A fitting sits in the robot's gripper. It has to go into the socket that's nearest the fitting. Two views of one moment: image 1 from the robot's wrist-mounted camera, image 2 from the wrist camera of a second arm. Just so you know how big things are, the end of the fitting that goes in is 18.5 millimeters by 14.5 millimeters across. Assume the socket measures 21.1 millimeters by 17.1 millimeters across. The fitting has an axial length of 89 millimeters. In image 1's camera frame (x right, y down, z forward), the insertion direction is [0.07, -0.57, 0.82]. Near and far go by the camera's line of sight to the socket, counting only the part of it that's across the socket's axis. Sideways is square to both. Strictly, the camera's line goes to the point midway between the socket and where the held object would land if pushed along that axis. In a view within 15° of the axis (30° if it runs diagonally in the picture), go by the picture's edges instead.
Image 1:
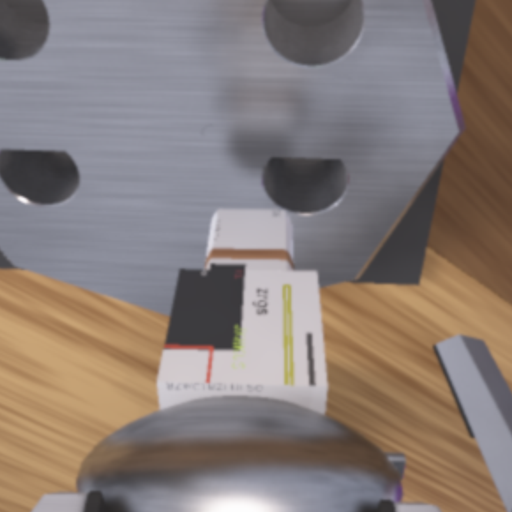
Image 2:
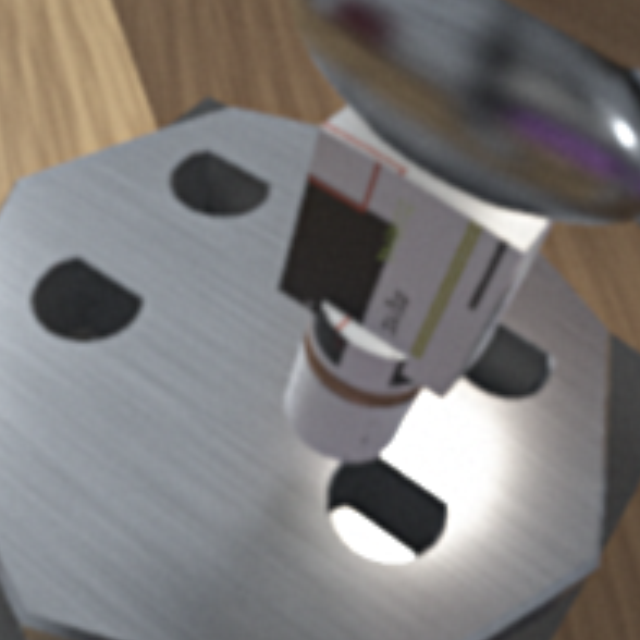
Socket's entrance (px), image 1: [305, 180]
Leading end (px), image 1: [251, 227]
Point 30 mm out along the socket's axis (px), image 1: [306, 263]
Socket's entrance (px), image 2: [389, 501]
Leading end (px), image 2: [342, 413]
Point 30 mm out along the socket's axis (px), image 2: [435, 405]
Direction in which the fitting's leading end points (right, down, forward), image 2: [-0.08, 0.50, 0.86]
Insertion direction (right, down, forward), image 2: [-0.01, 0.47, 0.88]
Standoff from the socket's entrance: 17.0 mm
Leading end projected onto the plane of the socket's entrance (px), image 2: [325, 466]
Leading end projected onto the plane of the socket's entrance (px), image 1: [255, 184]

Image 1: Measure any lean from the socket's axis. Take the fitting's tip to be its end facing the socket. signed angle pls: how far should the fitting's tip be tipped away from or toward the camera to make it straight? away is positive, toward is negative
-4.2°

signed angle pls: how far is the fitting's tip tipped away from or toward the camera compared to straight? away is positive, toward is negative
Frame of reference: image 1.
+4.2°

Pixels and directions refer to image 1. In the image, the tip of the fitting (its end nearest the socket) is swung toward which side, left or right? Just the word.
left

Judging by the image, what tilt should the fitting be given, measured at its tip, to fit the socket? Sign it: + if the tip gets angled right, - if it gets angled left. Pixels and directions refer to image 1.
1.8°

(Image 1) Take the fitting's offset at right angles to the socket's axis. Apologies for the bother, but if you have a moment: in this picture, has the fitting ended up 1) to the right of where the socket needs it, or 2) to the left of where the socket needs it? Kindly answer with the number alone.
2
